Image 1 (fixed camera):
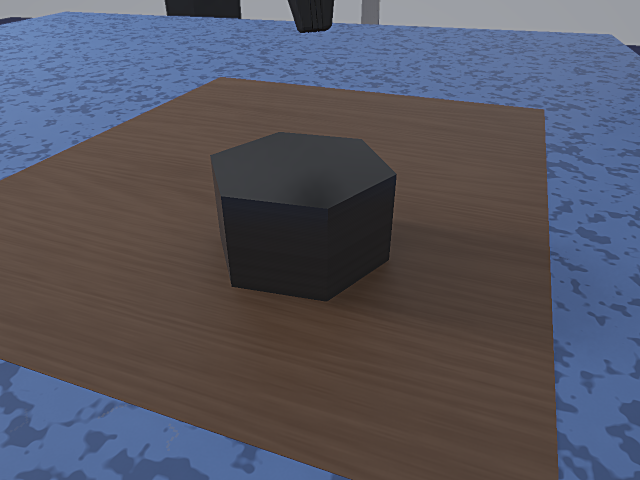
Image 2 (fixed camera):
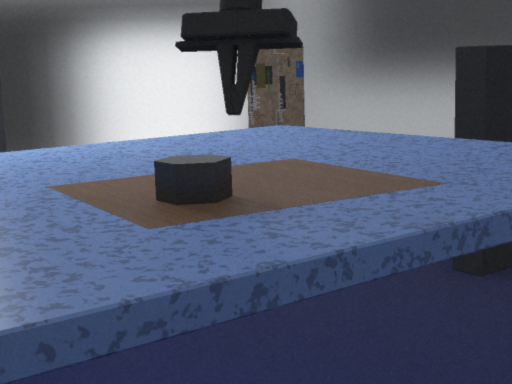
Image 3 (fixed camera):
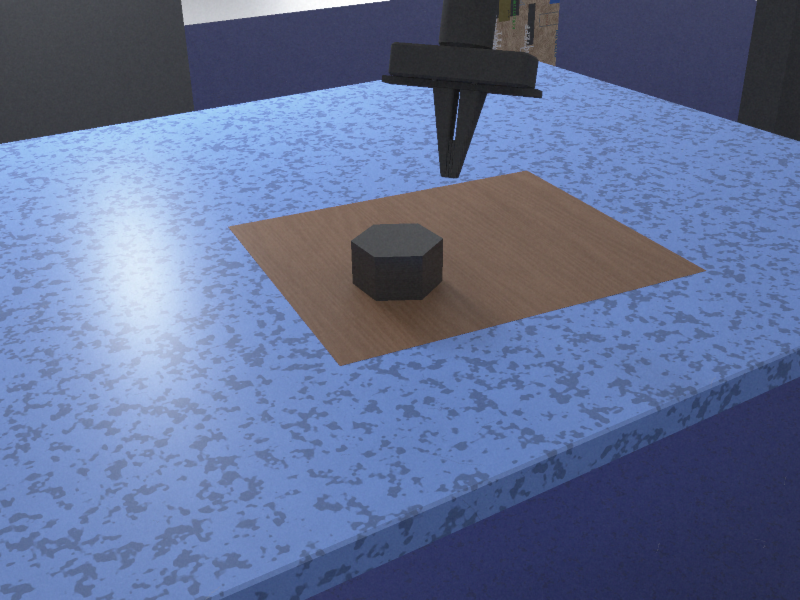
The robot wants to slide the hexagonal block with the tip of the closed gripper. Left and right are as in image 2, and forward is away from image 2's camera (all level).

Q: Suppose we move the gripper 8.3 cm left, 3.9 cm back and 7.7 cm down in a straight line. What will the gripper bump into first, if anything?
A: The hexagonal block
